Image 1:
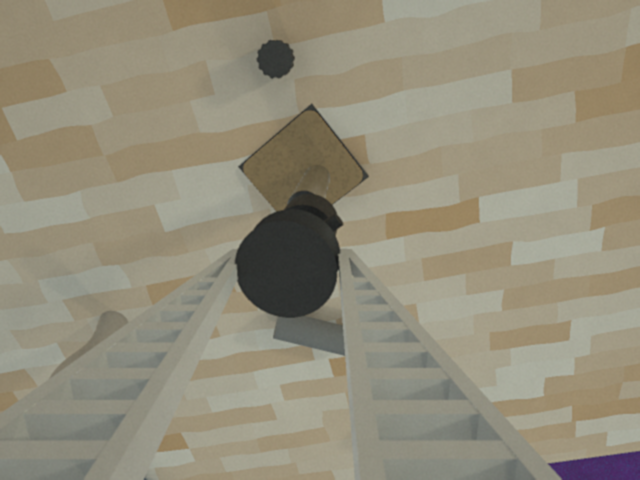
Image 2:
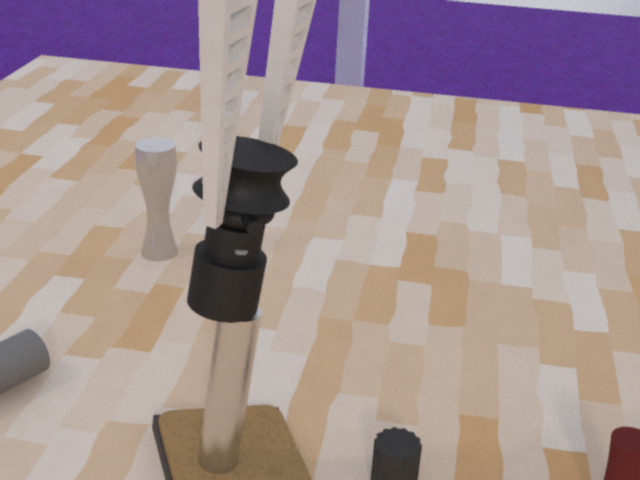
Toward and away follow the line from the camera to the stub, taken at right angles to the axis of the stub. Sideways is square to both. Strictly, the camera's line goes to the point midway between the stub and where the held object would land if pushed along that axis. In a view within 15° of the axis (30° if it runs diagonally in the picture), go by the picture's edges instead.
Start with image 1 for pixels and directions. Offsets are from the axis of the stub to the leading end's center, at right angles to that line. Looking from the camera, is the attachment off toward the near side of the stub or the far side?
Far side

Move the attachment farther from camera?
No

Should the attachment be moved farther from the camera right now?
No

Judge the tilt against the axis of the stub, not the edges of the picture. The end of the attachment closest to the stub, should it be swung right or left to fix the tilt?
It should be swung left.

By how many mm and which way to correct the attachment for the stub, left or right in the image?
4.6 mm left

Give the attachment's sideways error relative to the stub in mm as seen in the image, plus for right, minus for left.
+4.6 mm
